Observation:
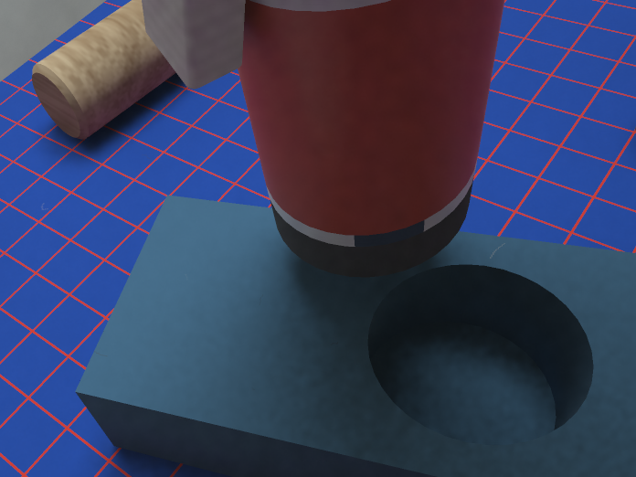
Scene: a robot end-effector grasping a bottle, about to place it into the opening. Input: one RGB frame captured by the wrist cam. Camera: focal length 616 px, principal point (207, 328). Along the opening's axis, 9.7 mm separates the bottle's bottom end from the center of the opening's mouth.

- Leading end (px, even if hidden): (367, 206)
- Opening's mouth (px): (475, 346)
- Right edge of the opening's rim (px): (593, 370)
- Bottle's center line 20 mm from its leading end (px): (363, 103)
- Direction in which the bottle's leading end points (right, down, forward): [0.25, 0.48, 0.84]
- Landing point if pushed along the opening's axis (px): (364, 248)
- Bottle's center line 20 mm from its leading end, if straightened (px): (378, 94)
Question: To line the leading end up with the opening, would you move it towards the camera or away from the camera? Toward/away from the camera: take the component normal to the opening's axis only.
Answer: Towards
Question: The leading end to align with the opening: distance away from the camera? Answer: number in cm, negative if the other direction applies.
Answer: -1.48
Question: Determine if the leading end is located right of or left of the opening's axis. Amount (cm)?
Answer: 1.92 cm left
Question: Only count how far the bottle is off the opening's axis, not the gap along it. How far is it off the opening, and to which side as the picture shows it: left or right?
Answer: 19.2 mm to the left
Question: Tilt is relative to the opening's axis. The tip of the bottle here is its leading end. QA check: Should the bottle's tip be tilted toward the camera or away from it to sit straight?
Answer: The tip should be tilted 5° toward the camera.
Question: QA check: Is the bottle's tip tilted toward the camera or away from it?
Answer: The tip is tilted 5° away from the camera.
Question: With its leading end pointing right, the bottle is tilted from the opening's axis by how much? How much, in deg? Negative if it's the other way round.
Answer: 4
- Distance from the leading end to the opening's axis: 2.42 cm
